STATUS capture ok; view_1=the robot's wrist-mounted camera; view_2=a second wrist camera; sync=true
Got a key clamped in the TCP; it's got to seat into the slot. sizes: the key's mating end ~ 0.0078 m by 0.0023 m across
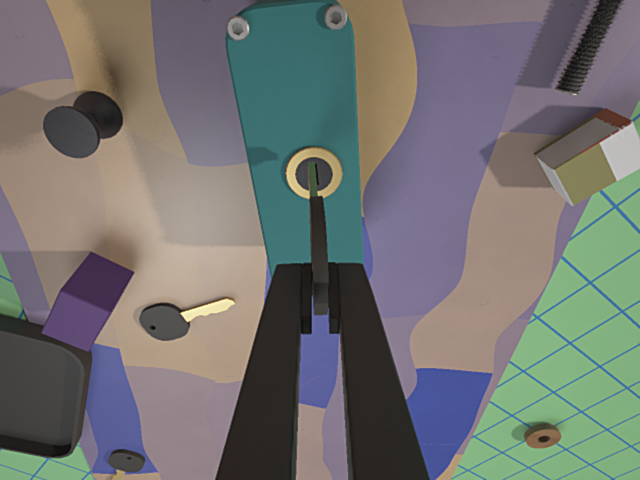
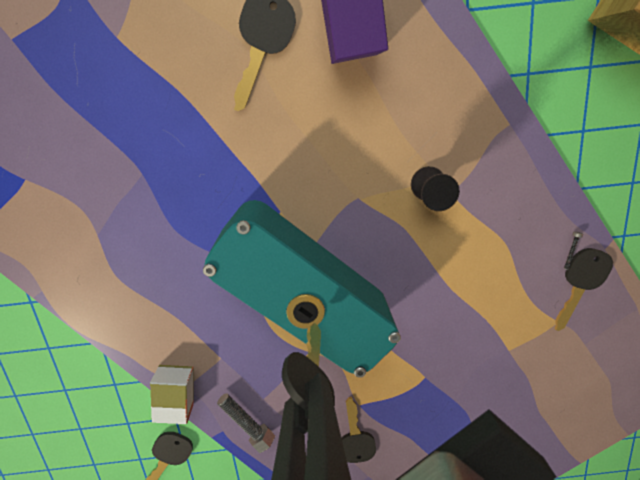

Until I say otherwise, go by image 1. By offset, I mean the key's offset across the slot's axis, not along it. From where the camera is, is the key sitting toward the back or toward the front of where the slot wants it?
front

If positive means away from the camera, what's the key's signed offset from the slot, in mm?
-5.6 mm

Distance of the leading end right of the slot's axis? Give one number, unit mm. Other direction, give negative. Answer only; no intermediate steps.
-1.0

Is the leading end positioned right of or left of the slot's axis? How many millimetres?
left, 1.0 mm

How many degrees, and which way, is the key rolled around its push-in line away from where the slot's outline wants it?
5° clockwise.

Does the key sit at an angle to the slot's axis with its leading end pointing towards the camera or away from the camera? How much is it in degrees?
towards, 4°

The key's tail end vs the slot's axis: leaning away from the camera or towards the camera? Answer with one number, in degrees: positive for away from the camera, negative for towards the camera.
4

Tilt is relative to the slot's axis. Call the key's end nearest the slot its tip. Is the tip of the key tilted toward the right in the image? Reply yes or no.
no

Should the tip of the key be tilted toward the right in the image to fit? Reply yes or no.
yes

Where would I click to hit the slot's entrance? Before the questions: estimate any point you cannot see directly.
[313, 174]

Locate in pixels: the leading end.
[311, 168]

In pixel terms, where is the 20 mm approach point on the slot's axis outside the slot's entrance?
[313, 200]

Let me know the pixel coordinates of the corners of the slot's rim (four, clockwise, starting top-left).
[308, 164], [316, 163], [318, 184], [311, 185]

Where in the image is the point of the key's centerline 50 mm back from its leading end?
[318, 261]

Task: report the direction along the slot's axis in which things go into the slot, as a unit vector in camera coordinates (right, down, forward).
[0.01, -0.55, 0.84]

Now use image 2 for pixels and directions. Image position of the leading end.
[314, 325]

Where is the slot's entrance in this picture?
[305, 312]

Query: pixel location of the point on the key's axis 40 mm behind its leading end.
[310, 372]

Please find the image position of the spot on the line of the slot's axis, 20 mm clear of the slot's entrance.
[306, 332]

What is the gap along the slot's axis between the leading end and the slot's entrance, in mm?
7.5 mm

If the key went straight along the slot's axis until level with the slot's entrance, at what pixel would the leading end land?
[314, 317]

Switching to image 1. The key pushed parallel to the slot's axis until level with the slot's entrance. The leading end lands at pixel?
[311, 160]

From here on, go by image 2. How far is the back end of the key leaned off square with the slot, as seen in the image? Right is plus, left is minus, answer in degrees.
-5°

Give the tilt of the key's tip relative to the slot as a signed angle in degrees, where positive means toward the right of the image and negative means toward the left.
+5°
